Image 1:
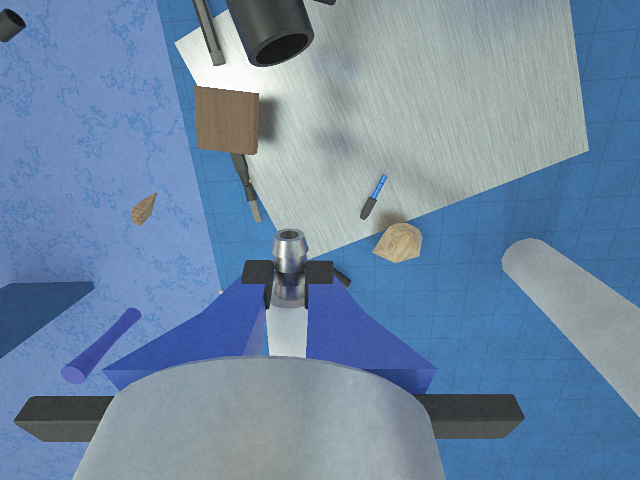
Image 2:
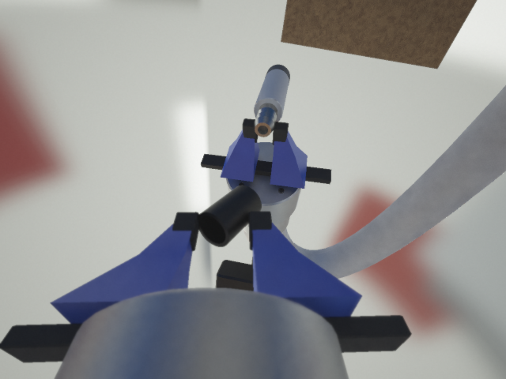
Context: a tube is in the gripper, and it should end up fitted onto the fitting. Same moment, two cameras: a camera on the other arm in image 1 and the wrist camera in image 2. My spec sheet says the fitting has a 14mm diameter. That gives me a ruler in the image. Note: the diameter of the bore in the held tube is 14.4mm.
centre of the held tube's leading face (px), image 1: x=282, y=49
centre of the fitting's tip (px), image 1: x=289, y=234
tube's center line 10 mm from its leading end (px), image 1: x=266, y=8
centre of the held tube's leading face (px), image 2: x=246, y=200
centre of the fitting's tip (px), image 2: x=262, y=130
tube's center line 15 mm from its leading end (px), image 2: x=229, y=215
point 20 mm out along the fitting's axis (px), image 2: x=257, y=148
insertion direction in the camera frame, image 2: [0.18, -0.71, 0.68]
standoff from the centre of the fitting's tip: 56.2 mm
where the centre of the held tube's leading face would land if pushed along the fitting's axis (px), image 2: x=263, y=139
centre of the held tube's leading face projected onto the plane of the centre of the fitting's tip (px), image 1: x=289, y=244
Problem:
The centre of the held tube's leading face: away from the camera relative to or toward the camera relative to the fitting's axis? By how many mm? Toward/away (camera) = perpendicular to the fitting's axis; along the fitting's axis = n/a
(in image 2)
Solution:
7.1 mm away
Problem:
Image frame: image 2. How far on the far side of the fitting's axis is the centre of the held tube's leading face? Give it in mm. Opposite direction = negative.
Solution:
+7.1
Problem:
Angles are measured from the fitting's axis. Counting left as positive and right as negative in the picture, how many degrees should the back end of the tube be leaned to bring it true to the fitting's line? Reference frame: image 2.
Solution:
-24°
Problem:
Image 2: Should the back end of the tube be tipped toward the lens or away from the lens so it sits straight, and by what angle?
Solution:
Away from the lens, 10°
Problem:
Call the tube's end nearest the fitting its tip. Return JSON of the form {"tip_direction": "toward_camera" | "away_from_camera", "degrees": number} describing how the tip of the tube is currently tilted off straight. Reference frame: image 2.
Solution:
{"tip_direction": "away_from_camera", "degrees": 10}
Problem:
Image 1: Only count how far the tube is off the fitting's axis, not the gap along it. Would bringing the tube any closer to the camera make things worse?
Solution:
Yes
